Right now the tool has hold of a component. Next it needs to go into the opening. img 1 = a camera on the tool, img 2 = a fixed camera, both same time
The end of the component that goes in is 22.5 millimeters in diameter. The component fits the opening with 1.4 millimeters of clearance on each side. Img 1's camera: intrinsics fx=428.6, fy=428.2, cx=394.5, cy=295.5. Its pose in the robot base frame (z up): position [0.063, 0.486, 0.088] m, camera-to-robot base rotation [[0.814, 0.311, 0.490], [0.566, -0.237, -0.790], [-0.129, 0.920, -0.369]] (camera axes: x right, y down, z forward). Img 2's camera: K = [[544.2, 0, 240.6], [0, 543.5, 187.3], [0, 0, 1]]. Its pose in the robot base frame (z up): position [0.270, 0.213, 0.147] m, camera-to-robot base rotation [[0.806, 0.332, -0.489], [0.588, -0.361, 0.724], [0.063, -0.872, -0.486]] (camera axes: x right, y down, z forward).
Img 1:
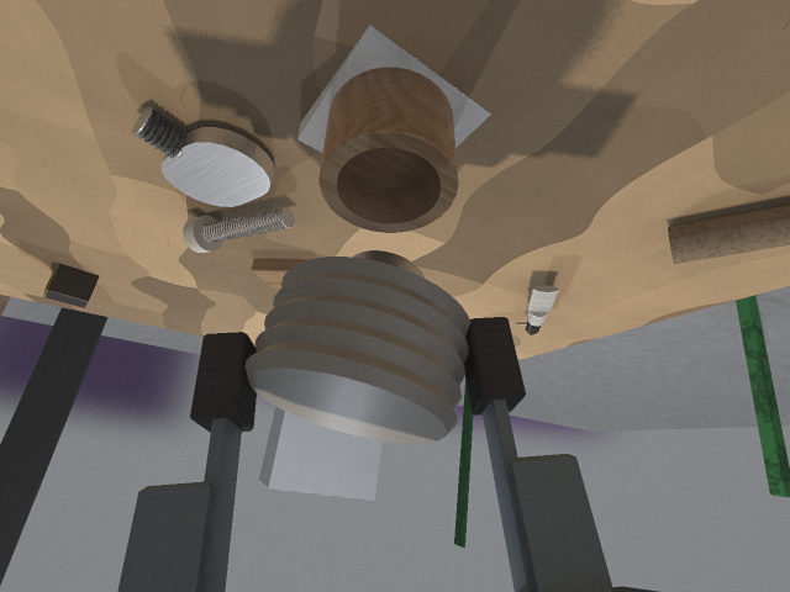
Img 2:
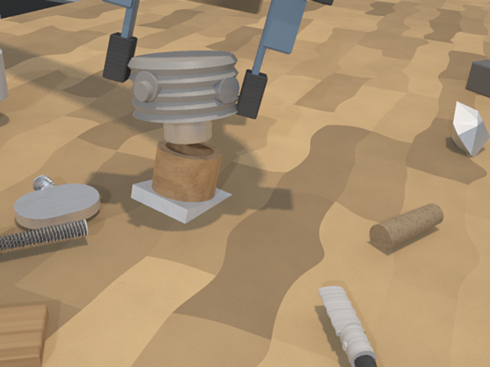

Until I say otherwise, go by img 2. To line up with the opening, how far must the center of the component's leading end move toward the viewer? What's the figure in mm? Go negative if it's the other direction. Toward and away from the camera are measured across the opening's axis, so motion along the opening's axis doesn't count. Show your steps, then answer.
Img 2: leading end at (188, 138), opening at (189, 148)
Img 1: leading end at (386, 275), opening at (388, 189)
Let g be the gap along the axis, d the offset away from img 2's camera, and s the offset to the right in img 2
s ≈ -1.4 mm
In img 2 it looks 4.6 mm out along the axis: 0.96 g + 0.29 d = 4.6
In img 1 it looks 22.6 mm out along the axis: 0.71 g - 0.7 d - 0.06 s = 22.6
Solving: g = 11.1 mm, d = -20.9 mm
=> -20.9
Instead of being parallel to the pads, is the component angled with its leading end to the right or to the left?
Right
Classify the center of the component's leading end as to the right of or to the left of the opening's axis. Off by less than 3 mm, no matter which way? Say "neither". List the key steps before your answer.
Leading end at (188, 138), opening at (189, 148)
Gap along the axis ≈ 11.1 mm
Pushed straight in, it lands at (185, 160)
Its miss has a component of 2.8 px to the left
Scale that way ≈ 2.02 px/mm
Offset = 2.8 / 2.02 = 1.4 mm
=> neither
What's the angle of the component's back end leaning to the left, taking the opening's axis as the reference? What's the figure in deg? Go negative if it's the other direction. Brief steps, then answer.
Leading end at (188, 138)
30 mm back along its center line: (184, 74)
If it were straight, that would be at (197, 75)
The difference has a component of 13.8 px to the left
At about 2.21 px/mm, that's 13.8 / 2.21 = 6.2 mm
Its back end leans asin(6.2 / 30) = 12° that way, so its leading end points to the right
=> 12
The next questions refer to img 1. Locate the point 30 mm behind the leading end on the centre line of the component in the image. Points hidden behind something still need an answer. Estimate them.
(356, 377)
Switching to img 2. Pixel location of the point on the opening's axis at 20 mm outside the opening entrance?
(195, 110)
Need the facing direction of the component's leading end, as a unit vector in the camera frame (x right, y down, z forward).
[0.03, 0.94, 0.34]
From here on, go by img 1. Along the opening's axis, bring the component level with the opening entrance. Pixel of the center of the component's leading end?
(387, 243)
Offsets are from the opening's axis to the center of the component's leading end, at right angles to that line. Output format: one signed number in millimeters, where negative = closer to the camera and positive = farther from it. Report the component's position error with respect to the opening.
21.0
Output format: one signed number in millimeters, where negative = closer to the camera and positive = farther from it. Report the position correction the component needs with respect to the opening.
-21.0
